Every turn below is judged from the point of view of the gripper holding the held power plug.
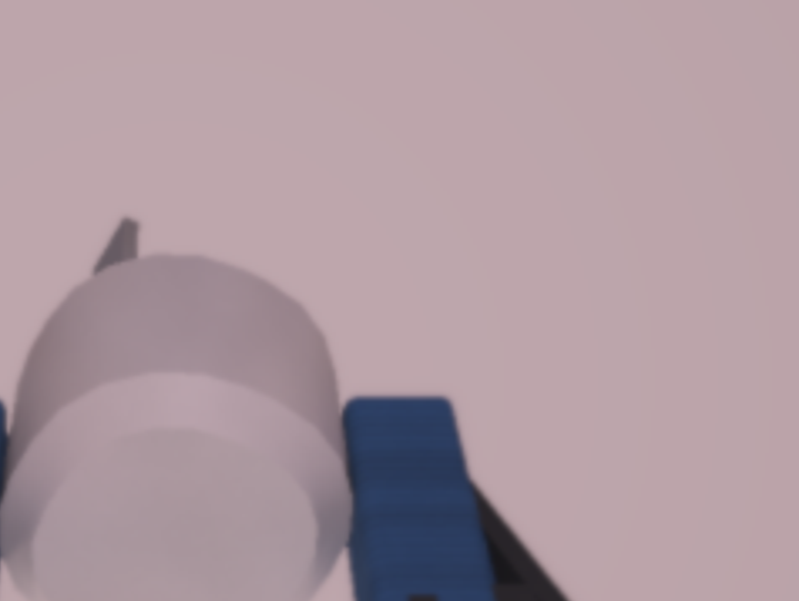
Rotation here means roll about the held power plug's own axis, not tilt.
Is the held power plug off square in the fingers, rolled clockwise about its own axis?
yes
